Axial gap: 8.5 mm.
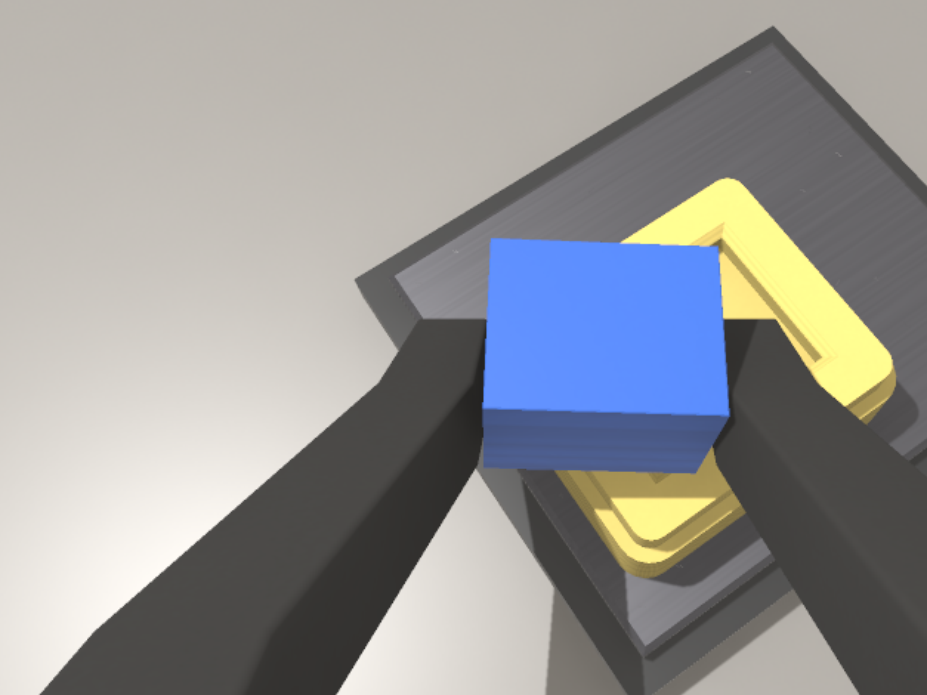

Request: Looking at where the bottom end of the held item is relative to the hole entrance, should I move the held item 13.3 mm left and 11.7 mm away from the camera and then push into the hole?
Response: No. That move goes the wrong way. Tilt the held item's top 5 degrees left and 3 degrees towards the camera, pivoting on its bottom. Turn it 35 degrees counterclockwise, as seen from its top. Shift the held item 13.3 mm right and 11.7 mm away from the camera. Then push it straight in.
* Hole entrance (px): (692, 346)
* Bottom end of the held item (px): (589, 392)
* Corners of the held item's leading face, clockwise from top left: (490, 316), (688, 323), (695, 474), (483, 468)
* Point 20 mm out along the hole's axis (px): (704, 291)
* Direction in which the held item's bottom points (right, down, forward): [-0.06, 0.46, 0.89]
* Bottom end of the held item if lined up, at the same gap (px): (697, 324)
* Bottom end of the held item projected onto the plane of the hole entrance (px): (590, 411)
